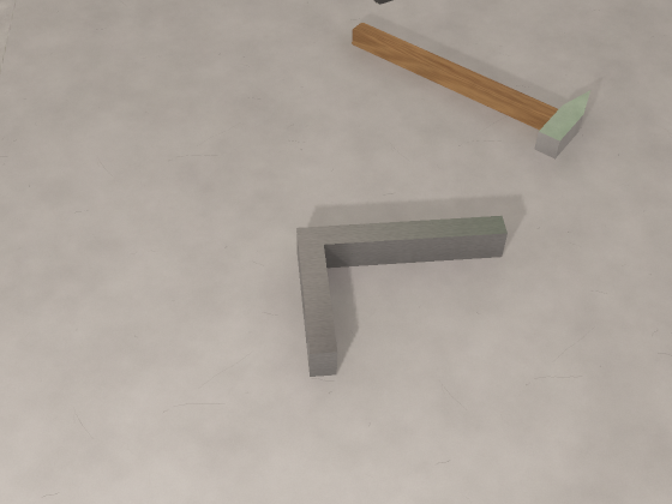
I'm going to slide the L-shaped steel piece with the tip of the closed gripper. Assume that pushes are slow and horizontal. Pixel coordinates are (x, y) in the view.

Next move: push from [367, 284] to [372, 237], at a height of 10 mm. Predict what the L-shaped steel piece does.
It slides along with almost no turn.
